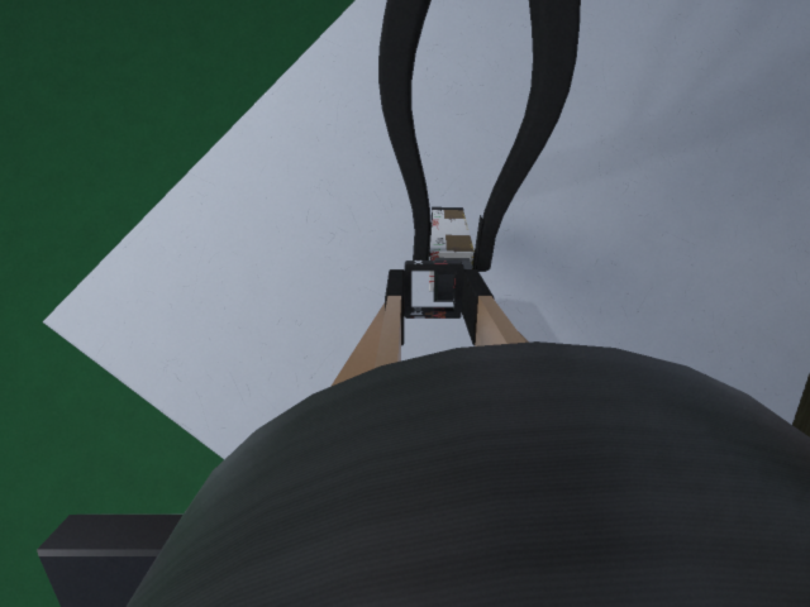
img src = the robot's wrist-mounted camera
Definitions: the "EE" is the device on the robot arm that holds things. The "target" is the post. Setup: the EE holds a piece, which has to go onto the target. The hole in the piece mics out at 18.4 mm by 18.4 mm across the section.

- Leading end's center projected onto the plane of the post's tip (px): [432, 285]
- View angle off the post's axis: 24°
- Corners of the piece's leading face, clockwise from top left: [404, 260], [462, 260], [459, 313], [404, 313]
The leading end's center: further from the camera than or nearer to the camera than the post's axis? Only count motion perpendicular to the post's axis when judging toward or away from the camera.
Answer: Nearer
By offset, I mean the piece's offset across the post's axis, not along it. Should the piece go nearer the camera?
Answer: No
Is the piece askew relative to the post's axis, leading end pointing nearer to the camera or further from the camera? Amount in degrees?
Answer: 5° further
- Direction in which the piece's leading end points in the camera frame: [0.00, -0.34, 0.94]
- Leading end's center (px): [432, 287]
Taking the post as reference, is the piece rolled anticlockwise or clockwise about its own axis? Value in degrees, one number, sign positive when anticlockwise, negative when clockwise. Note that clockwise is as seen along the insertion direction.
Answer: 0
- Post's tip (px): [452, 287]
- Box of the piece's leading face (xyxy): [404, 260, 462, 313]
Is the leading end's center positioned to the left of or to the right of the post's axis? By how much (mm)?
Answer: 8.7 mm left
